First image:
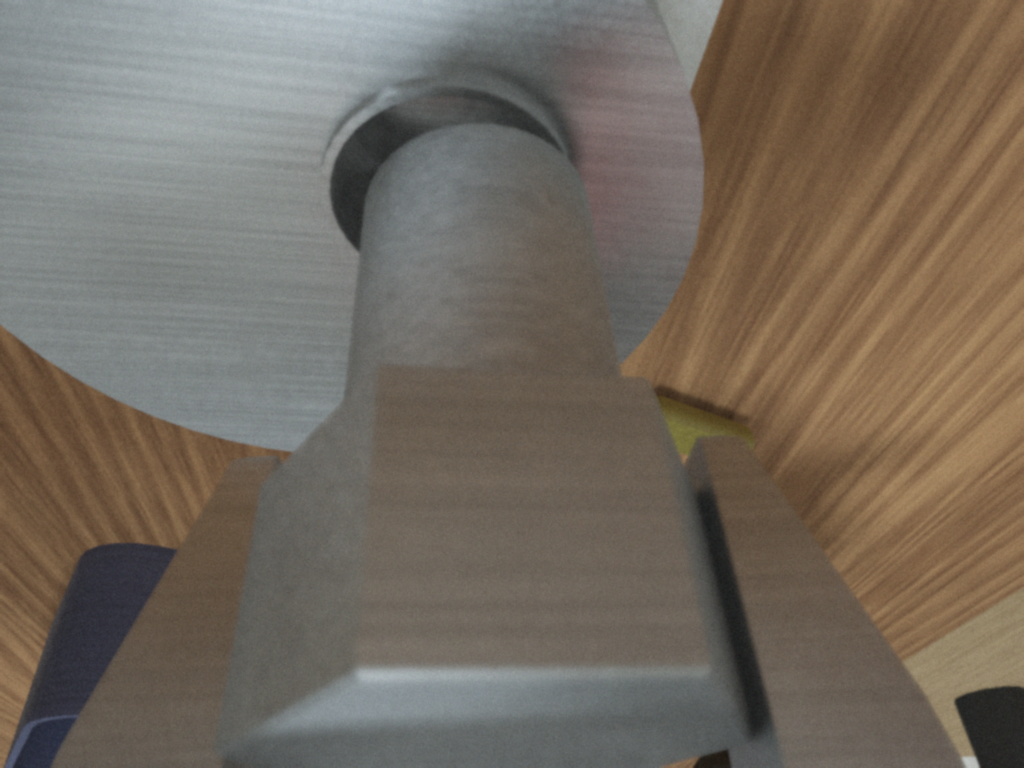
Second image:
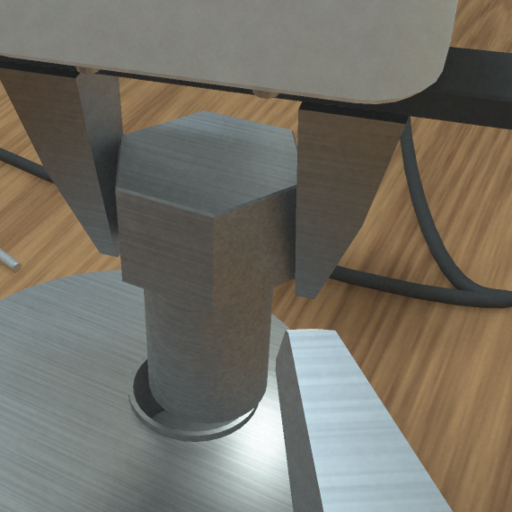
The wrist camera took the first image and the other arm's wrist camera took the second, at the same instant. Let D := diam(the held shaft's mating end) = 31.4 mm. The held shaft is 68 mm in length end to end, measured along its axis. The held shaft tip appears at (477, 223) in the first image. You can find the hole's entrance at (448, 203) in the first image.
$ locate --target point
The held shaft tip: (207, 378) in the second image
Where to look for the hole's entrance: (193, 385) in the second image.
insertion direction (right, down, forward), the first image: [-0.05, -0.79, 0.62]
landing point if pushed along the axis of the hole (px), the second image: (207, 389)
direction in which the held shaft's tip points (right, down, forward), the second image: [0.05, 0.79, 0.61]
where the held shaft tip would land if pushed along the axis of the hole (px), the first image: (477, 204)
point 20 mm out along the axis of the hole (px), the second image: (193, 329)
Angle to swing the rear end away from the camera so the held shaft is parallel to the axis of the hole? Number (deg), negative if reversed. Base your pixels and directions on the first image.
0
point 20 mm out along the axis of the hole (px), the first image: (448, 303)
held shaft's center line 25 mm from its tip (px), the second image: (207, 307)
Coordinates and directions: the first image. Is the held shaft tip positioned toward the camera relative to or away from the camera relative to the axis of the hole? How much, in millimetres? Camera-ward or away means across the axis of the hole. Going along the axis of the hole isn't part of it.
0 mm
